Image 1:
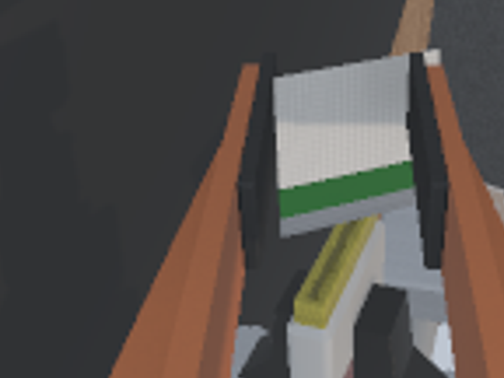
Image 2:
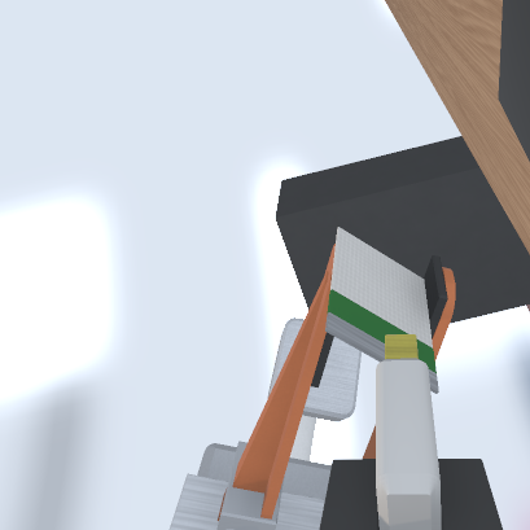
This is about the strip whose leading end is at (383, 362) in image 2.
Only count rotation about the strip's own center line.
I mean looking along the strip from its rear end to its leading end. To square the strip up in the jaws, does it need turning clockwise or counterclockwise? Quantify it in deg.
clockwise, 22 degrees
